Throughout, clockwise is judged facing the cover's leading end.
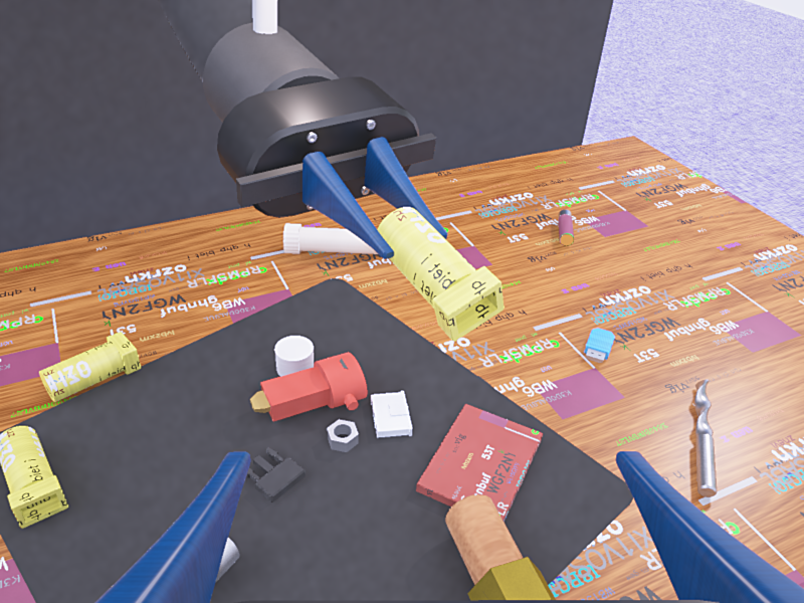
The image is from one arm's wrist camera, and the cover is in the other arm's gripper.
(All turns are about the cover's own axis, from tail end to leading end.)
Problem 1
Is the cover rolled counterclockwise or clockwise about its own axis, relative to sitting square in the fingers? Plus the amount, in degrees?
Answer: Counterclockwise, 19 deg
